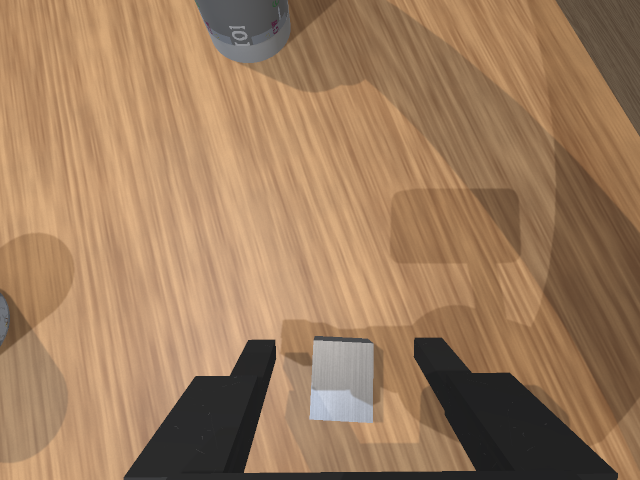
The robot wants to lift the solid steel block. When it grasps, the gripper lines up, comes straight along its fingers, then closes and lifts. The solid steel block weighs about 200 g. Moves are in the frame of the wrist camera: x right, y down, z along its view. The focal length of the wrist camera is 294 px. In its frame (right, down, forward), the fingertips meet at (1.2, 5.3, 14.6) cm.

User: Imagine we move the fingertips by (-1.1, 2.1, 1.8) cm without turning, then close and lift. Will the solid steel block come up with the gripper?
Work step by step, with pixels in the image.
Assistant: Open fingertips: (261, 374) and (383, 372)
Their height above the table: 1.1 cm
Way in: clear.
The fingers overlap it by 1.3 cm from their tips.
Width at the pads: 3.2 cm
Once gripped, the pads press on it head-on.
Weight: about 200 g
Center of mass: (341, 375)
The pads can hold that.
Answer: Yes
